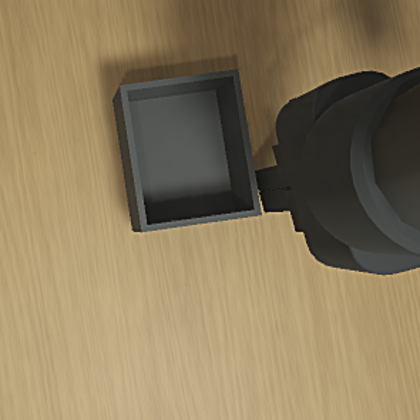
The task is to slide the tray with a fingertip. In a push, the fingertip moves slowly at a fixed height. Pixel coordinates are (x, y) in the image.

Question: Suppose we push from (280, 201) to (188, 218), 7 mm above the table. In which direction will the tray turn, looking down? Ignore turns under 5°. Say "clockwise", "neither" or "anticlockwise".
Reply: clockwise
